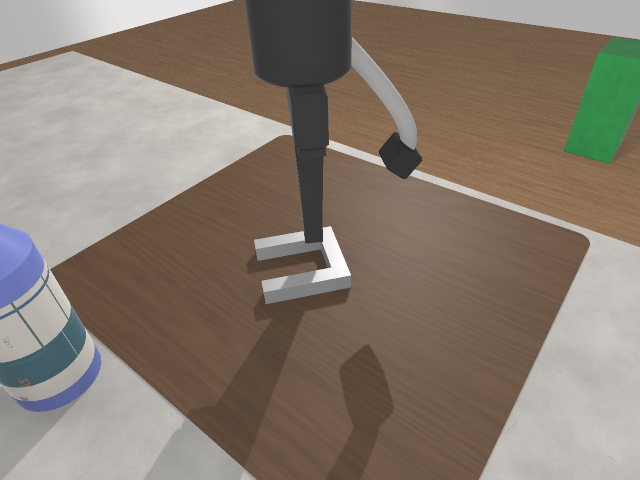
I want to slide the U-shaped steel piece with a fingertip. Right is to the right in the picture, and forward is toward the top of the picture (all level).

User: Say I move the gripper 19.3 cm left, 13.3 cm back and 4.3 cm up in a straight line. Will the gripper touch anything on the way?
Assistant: Yes
